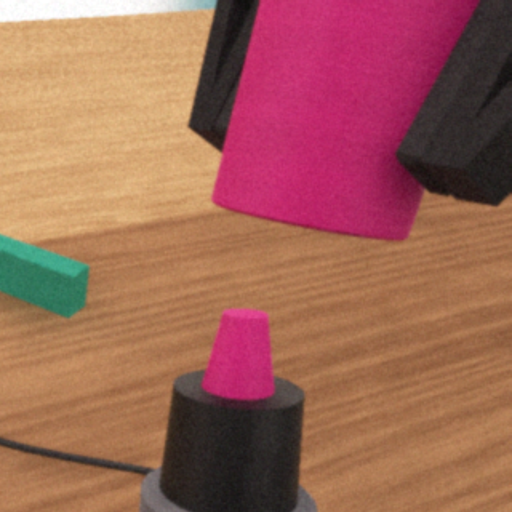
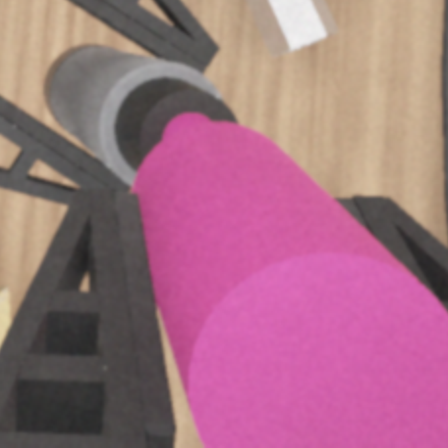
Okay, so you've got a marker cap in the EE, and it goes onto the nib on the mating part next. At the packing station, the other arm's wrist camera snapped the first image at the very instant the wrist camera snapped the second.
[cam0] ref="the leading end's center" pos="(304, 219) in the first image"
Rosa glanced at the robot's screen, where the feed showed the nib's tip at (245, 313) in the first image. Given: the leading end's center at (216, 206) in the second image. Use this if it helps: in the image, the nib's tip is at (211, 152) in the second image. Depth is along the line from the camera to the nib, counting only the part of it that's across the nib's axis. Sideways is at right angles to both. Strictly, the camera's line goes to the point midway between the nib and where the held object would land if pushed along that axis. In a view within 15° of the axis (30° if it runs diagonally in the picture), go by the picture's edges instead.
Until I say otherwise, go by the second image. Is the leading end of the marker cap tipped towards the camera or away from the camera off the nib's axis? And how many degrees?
away, 2 deg
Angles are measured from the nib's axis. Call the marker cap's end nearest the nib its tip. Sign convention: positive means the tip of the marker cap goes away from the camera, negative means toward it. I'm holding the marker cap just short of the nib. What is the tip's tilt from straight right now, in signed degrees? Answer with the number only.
2
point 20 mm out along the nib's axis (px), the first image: (269, 88)
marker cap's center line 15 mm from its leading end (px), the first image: (358, 42)
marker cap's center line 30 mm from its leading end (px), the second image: (309, 356)
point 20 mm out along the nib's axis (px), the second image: (283, 189)
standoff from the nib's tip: 9 mm
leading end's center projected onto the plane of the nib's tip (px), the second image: (190, 188)
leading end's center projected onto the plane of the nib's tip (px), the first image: (293, 313)
